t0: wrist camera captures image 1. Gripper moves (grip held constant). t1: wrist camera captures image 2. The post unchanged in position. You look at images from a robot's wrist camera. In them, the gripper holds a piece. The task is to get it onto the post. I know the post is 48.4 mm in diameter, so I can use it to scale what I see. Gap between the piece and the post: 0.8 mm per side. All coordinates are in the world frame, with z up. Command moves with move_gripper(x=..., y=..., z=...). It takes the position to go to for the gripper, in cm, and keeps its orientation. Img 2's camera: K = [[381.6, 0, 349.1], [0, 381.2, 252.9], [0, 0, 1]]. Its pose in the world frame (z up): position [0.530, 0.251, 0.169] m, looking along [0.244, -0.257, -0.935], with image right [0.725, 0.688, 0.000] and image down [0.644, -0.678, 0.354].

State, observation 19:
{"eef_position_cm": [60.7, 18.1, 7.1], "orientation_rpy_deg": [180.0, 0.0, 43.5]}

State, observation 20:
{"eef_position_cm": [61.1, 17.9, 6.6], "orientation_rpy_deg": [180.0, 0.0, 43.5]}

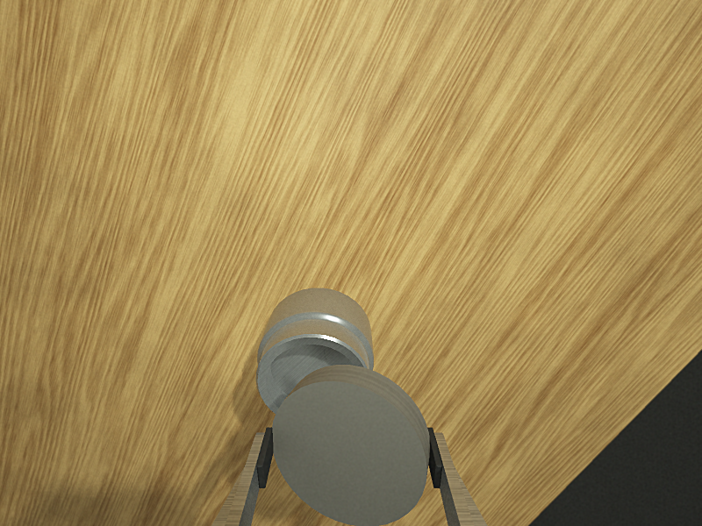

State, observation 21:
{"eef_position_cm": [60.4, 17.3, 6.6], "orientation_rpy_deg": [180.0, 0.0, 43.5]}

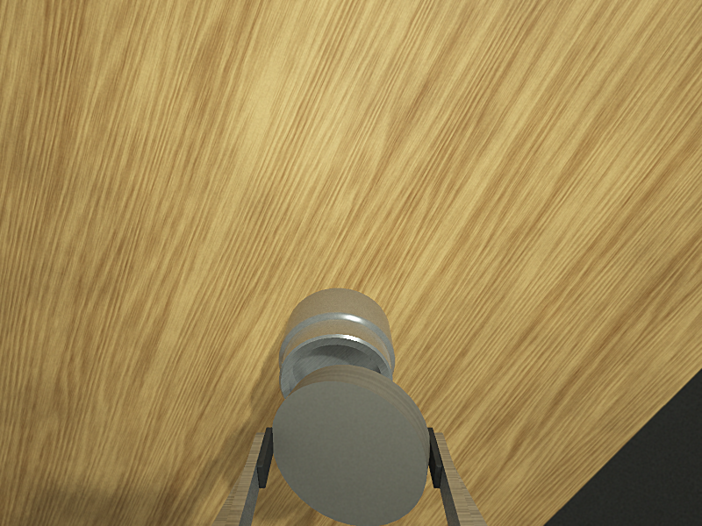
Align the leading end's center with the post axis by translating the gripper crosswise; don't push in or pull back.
move_gripper(x=59.9, y=16.8, z=6.6)
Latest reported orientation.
[180.0, 0.0, 43.5]
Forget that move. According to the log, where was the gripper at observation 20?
[61.1, 17.9, 6.6]
